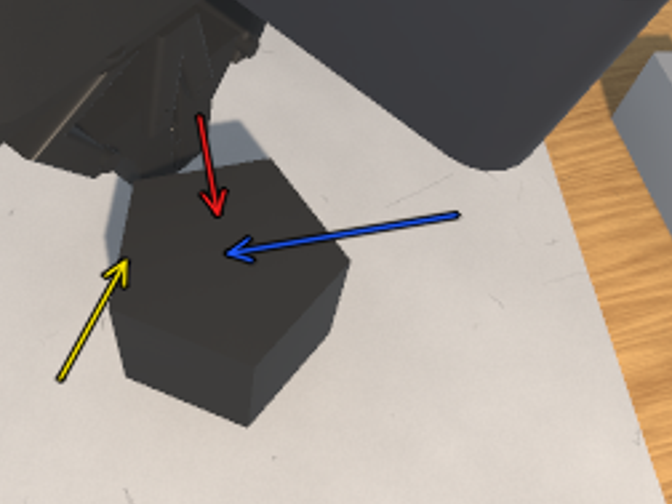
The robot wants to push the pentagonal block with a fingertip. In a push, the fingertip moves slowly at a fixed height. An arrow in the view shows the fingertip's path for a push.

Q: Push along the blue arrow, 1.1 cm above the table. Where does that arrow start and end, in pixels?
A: From (456, 215) to (229, 253)

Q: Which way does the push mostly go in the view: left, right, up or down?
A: left

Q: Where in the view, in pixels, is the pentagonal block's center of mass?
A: (223, 290)

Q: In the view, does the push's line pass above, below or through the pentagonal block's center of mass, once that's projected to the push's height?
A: Above it

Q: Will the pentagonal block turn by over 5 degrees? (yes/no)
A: yes
